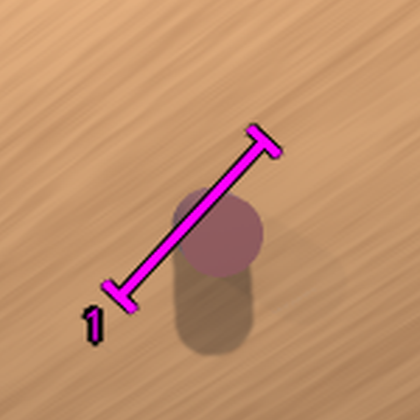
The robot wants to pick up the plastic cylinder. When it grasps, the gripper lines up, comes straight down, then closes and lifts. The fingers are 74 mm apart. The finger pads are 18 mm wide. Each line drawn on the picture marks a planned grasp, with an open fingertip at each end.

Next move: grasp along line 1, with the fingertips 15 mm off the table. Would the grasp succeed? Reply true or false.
true
